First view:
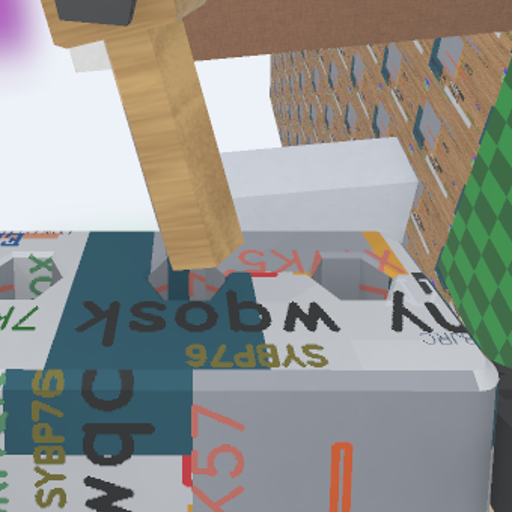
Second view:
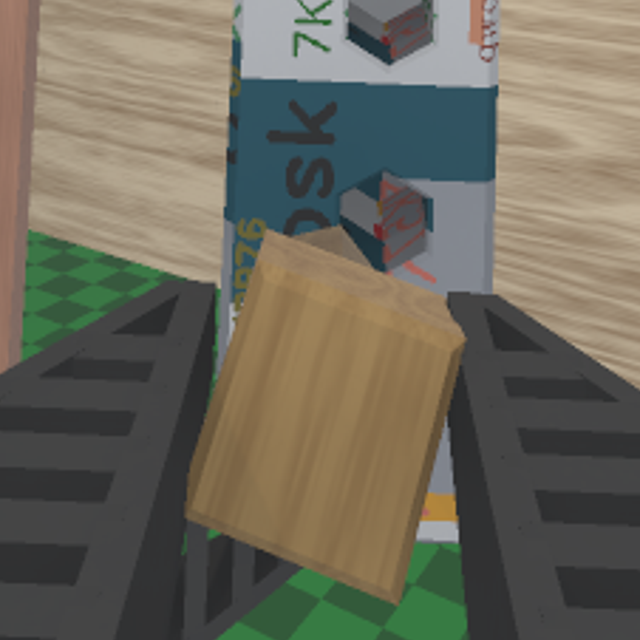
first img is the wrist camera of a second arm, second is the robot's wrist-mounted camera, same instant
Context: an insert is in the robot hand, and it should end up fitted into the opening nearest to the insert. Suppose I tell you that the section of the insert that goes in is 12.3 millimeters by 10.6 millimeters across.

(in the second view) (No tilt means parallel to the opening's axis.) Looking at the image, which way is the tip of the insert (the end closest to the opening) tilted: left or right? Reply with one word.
left
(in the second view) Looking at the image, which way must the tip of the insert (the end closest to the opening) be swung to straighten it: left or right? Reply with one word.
right
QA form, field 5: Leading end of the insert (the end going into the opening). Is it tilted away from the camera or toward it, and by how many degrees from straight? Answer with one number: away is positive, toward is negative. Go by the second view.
15°
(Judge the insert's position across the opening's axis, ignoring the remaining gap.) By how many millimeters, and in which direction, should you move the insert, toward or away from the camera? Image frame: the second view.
2.1 mm toward the camera
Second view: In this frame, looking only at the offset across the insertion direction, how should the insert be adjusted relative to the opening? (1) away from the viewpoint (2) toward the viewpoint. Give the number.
2
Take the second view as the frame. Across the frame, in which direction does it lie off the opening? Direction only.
left
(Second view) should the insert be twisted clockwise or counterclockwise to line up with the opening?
counterclockwise
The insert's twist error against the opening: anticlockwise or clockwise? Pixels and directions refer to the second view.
The twist error is clockwise.
